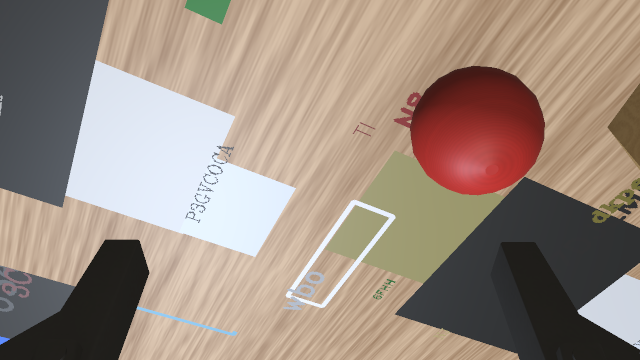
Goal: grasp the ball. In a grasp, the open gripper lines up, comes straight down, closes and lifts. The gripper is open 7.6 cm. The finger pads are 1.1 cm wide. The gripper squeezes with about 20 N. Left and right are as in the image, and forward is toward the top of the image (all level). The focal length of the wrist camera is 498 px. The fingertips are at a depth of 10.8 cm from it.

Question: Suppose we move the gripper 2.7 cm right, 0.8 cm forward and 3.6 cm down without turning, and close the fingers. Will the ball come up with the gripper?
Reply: Yes

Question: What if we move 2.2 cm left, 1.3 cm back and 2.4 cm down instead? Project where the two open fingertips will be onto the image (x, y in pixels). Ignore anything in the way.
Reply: (99, 225) and (380, 227)

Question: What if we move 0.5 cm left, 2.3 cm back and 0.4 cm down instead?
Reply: (148, 310) and (450, 312)

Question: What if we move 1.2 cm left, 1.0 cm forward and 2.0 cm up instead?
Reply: (29, 303) and (471, 306)

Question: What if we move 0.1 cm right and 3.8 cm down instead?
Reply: (187, 154) and (461, 156)

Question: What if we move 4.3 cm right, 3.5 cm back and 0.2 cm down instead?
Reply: (337, 344) and (626, 346)
